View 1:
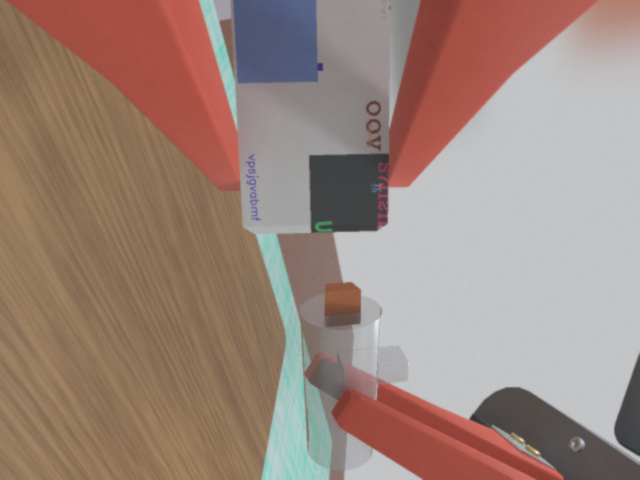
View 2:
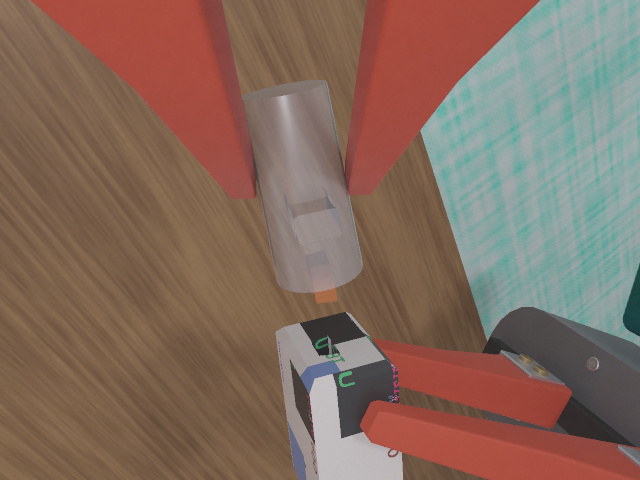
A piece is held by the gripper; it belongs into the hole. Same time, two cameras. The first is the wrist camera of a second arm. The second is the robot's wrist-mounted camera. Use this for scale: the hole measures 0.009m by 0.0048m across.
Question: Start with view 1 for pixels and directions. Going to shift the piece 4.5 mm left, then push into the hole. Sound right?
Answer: Not yet. Tilt the piece's rear end 5° toward the camera, pivoting on its leading end. Twist it 9° counterclockwise, as seen from its rear end. Then make that move, and guide it straight in.
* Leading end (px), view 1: (340, 286)
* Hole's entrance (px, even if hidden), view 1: (320, 220)
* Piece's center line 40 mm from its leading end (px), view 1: (340, 429)
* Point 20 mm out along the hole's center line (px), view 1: (322, 304)
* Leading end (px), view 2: (324, 295)
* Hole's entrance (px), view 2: (324, 346)
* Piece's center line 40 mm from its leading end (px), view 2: (289, 117)
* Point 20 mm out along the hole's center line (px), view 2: (316, 270)
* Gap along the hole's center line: 15.7 mm
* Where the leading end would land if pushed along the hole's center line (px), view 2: (330, 355)
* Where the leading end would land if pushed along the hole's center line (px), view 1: (340, 220)
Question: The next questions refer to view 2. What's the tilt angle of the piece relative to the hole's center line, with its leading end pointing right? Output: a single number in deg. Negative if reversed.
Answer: 5
